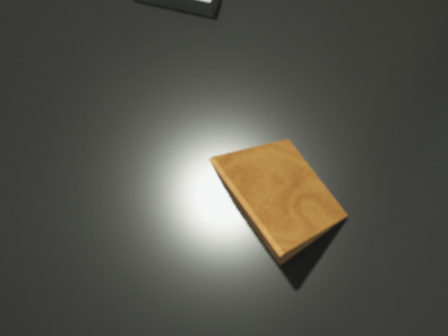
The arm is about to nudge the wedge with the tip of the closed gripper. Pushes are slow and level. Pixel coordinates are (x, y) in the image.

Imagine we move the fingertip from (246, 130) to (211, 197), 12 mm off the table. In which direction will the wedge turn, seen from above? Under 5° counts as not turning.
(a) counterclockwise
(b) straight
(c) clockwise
a
